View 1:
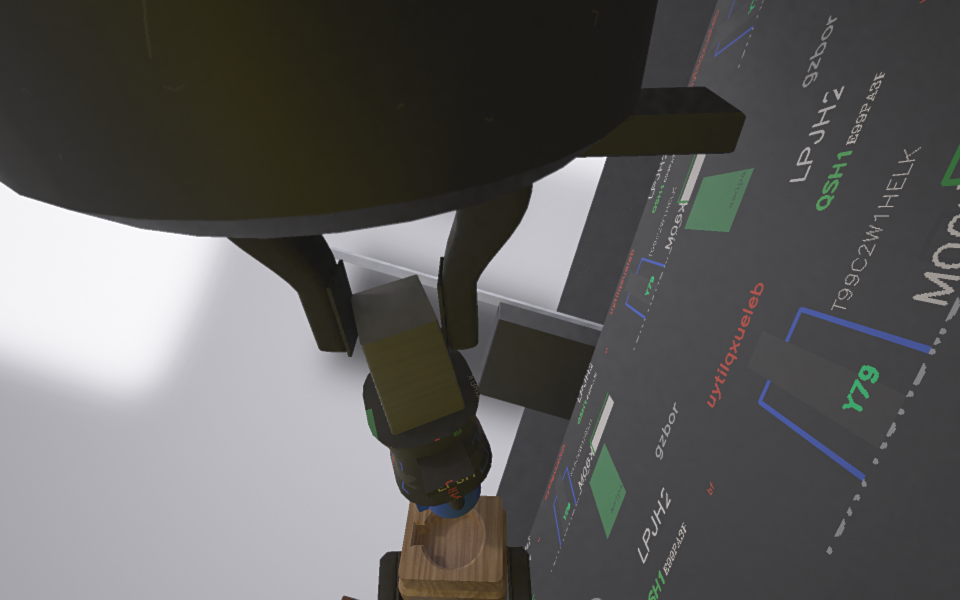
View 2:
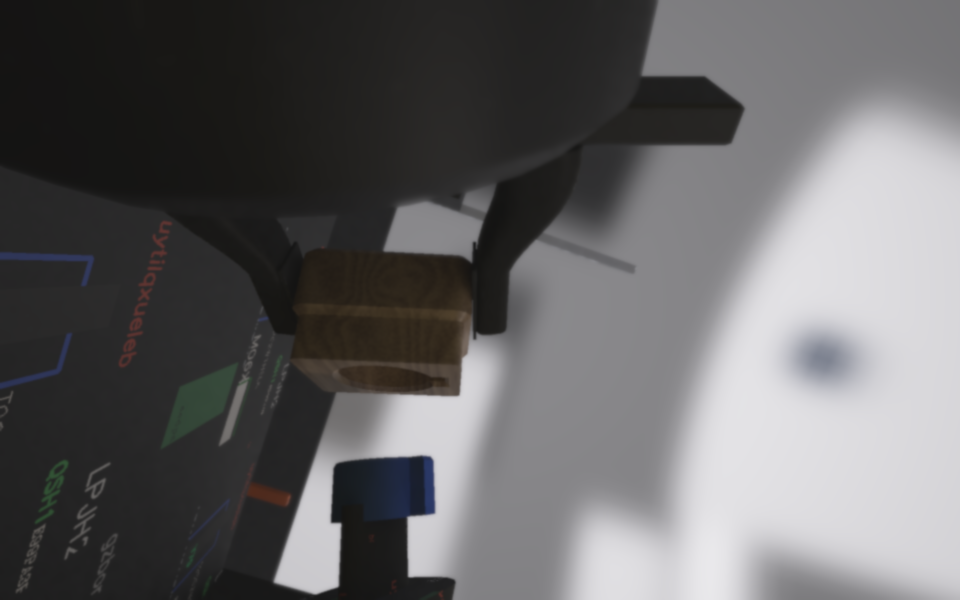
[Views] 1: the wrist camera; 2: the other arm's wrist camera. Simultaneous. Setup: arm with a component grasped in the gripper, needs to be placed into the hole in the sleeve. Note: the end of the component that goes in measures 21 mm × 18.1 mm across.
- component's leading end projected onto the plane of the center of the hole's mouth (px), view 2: [386, 387]
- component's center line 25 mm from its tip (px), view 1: [438, 447]
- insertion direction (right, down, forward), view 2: [0.02, -0.90, 0.43]
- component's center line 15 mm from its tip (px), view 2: [376, 541]

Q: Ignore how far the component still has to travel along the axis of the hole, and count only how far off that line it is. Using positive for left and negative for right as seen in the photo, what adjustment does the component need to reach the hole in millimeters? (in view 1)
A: +2 mm

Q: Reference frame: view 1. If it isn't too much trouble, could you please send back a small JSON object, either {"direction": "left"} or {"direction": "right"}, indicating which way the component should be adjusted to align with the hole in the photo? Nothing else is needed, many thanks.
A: {"direction": "left"}
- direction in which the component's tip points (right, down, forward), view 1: [0.13, 0.77, 0.62]
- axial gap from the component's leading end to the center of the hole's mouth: 16 mm
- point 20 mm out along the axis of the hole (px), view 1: [448, 506]

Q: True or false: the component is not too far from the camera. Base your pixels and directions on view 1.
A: False

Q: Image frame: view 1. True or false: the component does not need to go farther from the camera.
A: True
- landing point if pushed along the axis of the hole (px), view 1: [456, 513]
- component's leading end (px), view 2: [377, 461]
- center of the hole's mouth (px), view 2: [385, 380]

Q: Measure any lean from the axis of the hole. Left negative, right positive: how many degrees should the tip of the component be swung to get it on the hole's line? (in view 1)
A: -6°

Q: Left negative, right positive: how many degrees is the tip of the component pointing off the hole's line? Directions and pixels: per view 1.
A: 6°
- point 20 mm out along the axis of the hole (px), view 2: [373, 480]

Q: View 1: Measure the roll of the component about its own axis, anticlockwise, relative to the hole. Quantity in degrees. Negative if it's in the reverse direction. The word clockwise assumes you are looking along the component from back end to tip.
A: 22

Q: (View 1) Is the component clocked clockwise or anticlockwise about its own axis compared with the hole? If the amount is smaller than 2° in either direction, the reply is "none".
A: anticlockwise
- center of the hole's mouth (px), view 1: [453, 534]
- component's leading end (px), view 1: [453, 491]

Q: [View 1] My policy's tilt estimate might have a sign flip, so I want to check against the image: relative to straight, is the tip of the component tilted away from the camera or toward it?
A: The tip is tilted toward the camera.

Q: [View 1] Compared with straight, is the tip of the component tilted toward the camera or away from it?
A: The tip is tilted 2° toward the camera.

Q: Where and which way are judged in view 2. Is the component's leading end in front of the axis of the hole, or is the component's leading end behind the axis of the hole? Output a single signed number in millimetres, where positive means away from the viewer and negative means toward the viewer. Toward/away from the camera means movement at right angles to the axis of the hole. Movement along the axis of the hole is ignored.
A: 7

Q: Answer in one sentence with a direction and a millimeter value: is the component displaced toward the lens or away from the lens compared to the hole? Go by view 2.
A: It is displaced 7 mm away from the lens.
